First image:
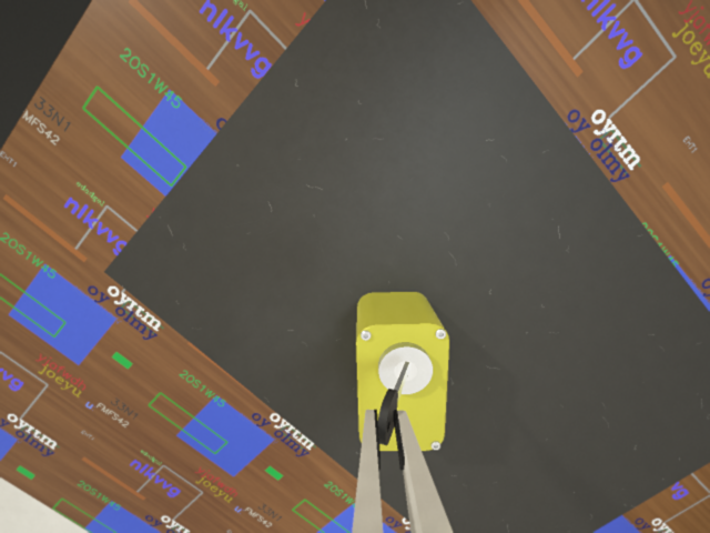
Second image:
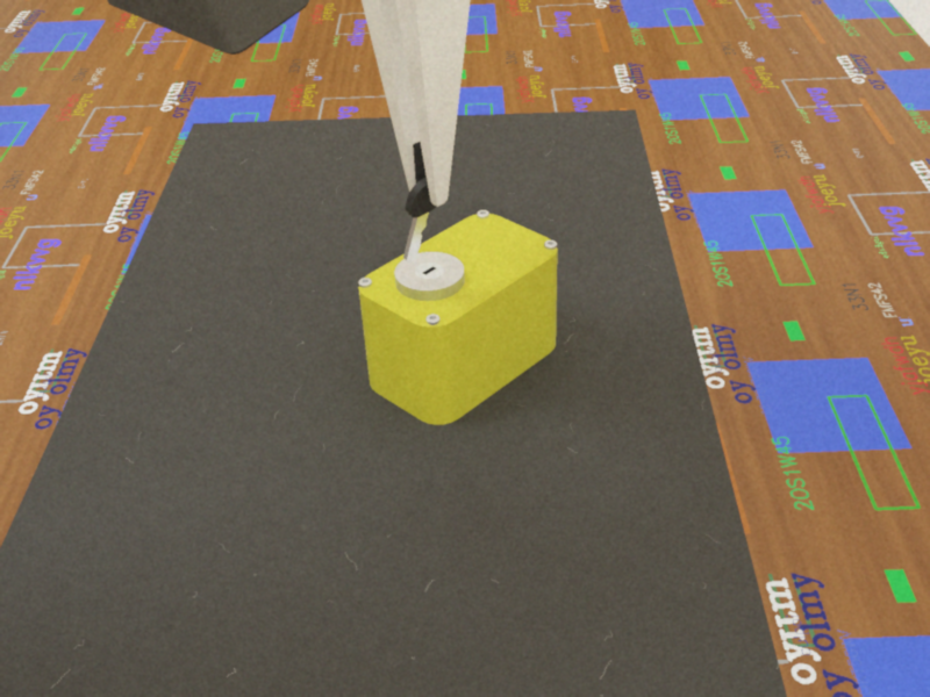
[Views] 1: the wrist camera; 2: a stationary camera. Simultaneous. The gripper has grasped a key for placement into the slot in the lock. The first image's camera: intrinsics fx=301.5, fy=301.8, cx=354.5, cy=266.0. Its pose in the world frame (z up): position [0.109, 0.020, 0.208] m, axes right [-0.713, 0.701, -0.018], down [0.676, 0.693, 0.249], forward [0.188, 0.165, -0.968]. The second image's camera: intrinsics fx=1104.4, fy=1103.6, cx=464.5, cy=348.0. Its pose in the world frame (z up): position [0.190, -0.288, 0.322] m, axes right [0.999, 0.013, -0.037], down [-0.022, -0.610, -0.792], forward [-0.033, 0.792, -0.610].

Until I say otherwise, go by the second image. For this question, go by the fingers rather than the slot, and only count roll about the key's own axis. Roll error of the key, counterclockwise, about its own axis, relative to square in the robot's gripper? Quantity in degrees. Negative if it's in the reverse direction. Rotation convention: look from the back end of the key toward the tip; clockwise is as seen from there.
0
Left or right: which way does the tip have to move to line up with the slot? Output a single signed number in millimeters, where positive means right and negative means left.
8.1
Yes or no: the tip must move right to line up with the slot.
yes
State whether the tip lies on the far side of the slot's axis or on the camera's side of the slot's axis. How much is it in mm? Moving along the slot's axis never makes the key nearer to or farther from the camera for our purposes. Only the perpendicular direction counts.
7.8 mm to the camera's side
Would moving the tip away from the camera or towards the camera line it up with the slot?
away
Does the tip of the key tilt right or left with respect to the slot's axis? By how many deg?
13 deg left
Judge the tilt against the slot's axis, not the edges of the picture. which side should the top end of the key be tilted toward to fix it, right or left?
left
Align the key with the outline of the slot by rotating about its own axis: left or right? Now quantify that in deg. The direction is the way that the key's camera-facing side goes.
2 deg right
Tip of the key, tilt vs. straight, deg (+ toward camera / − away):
-16°
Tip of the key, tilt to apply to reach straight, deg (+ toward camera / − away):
16°
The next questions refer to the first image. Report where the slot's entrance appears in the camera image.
(405, 371)
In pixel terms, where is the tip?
(408, 364)
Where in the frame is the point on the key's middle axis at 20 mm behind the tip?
(399, 387)
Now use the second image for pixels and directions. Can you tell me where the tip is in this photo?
(409, 260)
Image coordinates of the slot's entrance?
(429, 270)
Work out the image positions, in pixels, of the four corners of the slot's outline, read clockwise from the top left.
(421, 273), (432, 266), (437, 268), (425, 275)
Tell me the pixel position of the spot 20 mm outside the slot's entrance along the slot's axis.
(426, 230)
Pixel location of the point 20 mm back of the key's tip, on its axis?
(418, 228)
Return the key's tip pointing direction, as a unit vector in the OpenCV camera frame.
[-0.21, 0.60, 0.77]
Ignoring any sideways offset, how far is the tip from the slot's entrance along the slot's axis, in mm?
10.8 mm
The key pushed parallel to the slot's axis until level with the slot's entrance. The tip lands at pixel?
(411, 282)
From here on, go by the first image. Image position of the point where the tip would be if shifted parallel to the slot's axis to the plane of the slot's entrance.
(405, 353)
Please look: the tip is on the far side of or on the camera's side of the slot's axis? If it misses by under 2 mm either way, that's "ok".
camera's side
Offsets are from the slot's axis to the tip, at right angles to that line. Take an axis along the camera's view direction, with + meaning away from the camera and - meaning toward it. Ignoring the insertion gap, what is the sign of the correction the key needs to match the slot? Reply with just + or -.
+
